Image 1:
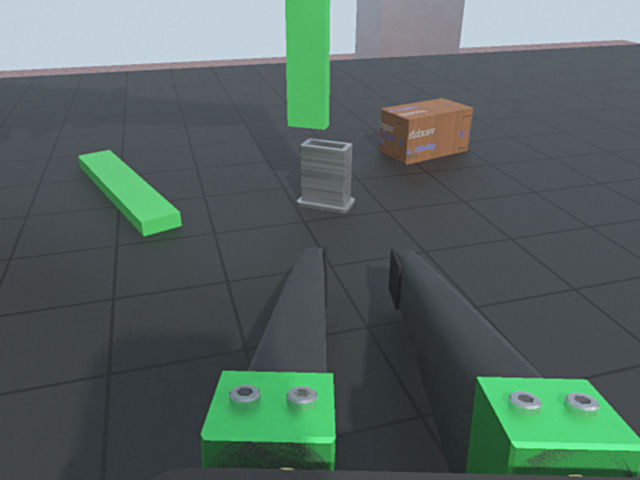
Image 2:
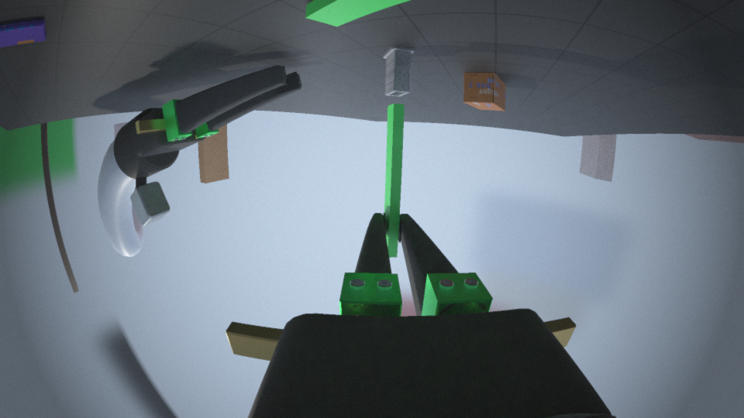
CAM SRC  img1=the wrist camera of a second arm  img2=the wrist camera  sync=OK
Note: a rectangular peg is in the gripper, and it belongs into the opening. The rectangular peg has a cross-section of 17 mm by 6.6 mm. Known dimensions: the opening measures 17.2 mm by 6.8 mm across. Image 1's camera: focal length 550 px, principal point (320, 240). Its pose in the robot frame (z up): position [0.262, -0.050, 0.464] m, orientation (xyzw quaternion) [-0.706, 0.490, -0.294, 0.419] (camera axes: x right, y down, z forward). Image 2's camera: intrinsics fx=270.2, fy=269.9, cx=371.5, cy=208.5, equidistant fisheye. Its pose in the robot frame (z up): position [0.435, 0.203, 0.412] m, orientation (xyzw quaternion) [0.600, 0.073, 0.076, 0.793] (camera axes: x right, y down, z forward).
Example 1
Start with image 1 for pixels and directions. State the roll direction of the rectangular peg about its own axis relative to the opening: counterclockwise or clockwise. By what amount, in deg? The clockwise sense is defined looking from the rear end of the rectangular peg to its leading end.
counterclockwise, 3°
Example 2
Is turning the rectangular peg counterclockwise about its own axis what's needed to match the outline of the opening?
no
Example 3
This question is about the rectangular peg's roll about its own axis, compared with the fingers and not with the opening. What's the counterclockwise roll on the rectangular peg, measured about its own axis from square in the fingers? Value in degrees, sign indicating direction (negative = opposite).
-9
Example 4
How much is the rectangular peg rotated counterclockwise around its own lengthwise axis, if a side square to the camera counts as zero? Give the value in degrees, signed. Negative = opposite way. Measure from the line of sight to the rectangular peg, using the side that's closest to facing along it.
-18
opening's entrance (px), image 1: (326, 144)
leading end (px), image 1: (308, 125)
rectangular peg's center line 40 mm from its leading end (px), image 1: (307, 30)
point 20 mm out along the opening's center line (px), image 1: (326, 100)
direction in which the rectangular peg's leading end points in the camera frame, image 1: [0.00, 0.88, 0.48]
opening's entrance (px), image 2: (397, 93)
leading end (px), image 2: (395, 105)
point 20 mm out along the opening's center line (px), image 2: (396, 123)
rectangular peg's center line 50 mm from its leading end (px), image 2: (392, 183)
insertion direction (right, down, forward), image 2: [0.03, -0.96, -0.27]
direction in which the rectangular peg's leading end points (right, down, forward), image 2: [0.02, -0.96, -0.27]
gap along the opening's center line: 8.8 mm
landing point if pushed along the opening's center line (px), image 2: (396, 91)
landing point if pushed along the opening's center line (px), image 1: (308, 144)
